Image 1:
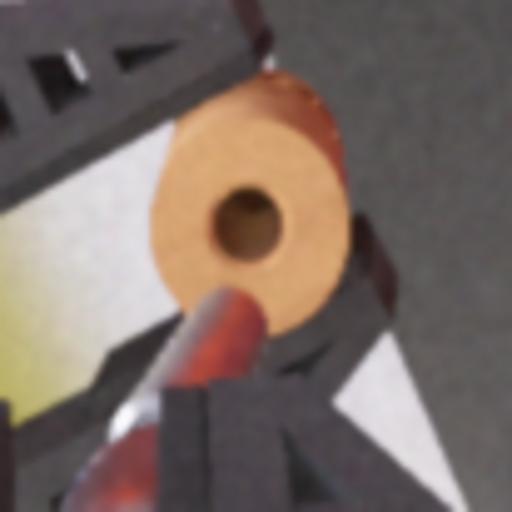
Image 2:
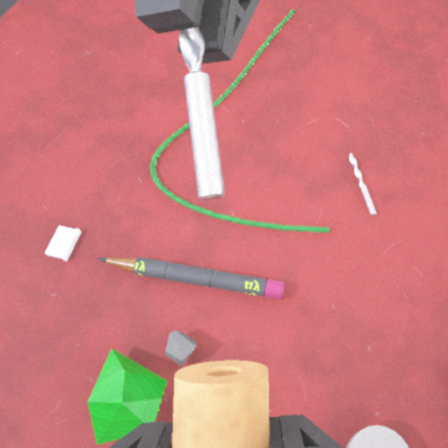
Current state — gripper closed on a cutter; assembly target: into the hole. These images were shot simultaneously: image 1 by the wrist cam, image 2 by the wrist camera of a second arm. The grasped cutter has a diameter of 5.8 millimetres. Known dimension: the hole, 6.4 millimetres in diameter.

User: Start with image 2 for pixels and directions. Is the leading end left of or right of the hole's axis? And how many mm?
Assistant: Left, 2 mm

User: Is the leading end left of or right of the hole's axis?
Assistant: Left

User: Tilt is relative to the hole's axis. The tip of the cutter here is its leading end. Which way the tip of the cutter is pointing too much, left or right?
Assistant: It points too much to the right.

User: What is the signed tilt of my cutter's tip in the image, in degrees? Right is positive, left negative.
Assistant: 8.0°

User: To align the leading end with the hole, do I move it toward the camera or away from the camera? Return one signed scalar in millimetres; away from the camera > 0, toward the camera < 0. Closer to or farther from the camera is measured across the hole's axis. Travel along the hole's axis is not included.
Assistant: -1

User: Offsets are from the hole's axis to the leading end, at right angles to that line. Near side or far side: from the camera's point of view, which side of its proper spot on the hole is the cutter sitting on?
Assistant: Far side

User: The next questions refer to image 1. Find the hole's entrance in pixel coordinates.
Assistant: (248, 226)

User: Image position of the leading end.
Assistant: (229, 330)

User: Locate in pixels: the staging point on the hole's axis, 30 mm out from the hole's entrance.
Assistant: (234, 352)

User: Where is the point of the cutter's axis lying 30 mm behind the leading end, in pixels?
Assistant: (152, 465)

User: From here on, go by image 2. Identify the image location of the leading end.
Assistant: (212, 198)

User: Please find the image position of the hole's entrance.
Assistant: (222, 371)

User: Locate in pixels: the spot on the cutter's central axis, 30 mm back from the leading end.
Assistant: (195, 70)

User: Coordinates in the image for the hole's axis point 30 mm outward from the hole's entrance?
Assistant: (223, 216)

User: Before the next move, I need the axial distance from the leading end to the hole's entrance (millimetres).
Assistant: 34 mm

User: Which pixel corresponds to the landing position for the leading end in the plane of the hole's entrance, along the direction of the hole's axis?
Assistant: (209, 370)

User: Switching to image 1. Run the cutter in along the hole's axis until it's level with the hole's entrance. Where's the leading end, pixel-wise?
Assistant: (246, 193)
